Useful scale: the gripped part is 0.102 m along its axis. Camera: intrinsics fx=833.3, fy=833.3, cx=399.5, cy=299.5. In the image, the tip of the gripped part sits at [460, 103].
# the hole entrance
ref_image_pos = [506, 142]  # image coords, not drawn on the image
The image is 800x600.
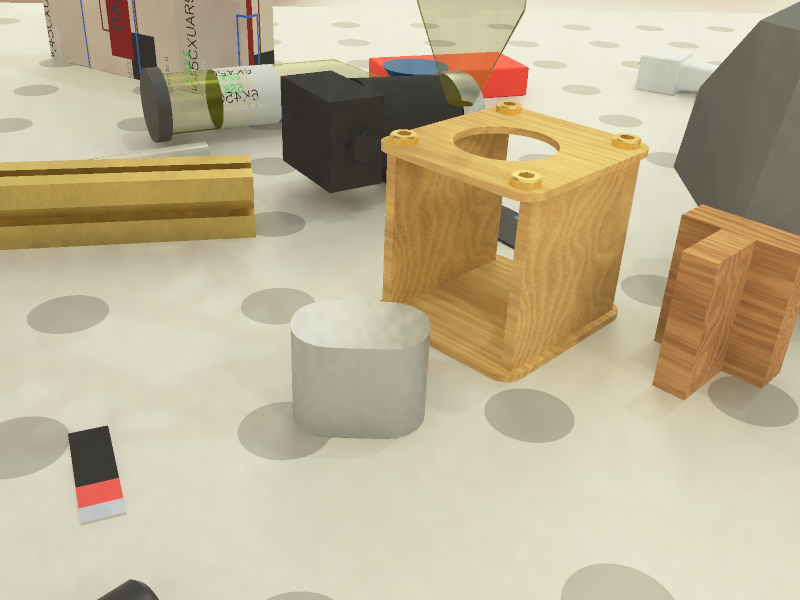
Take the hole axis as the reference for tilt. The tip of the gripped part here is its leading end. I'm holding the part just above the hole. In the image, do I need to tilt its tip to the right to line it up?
Yes
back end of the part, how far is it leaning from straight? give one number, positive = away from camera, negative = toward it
+2°
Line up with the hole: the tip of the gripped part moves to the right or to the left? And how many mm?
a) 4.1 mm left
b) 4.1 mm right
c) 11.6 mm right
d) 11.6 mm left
c
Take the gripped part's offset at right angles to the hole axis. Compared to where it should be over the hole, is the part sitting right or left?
left
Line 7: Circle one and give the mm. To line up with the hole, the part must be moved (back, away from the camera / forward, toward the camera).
Back, away from the camera, 5.2 mm
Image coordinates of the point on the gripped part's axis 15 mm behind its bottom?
[467, 36]
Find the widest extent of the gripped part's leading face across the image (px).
26
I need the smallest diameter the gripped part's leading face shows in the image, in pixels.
6
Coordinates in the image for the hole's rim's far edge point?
[506, 126]
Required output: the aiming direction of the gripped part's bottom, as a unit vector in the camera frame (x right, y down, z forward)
[-0.07, 0.89, 0.45]
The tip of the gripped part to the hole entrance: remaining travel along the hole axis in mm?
10.3 mm
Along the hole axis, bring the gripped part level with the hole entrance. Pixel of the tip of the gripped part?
[457, 146]
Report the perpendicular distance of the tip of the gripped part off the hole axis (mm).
12.7
